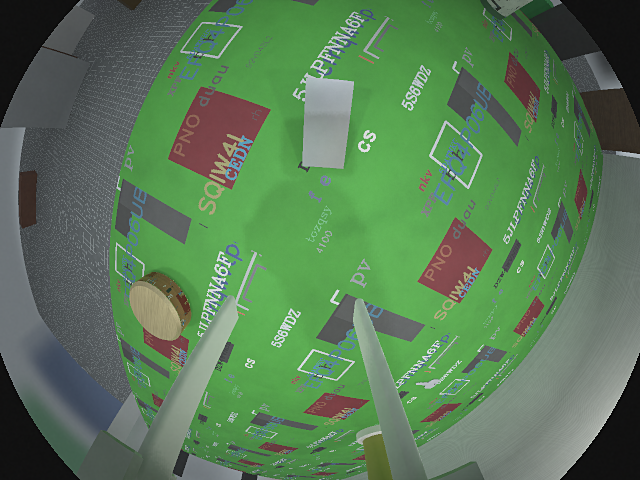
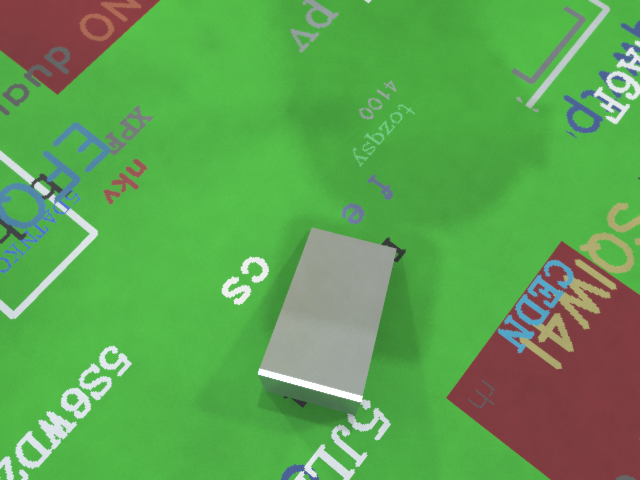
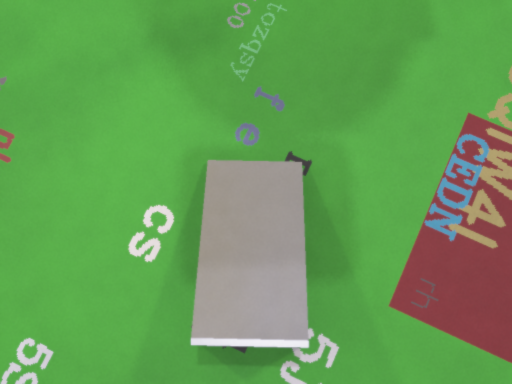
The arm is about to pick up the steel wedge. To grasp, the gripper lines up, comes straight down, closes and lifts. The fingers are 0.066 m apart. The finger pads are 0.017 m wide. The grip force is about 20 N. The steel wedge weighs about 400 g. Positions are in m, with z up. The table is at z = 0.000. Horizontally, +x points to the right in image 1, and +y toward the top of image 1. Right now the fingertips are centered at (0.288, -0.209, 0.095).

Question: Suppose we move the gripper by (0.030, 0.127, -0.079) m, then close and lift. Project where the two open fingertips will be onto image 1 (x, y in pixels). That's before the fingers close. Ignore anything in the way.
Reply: (296, 112) and (375, 116)

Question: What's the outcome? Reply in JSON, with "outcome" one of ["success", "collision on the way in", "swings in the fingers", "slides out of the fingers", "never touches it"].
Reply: {"outcome": "success"}

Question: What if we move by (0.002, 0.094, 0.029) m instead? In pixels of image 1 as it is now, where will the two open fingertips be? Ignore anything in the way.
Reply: (195, 115) and (385, 109)

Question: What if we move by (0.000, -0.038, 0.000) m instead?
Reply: (248, 352) and (348, 355)

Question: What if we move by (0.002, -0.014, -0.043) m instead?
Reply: (260, 292) and (345, 293)

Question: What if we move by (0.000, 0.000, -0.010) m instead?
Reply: (242, 298) and (350, 300)
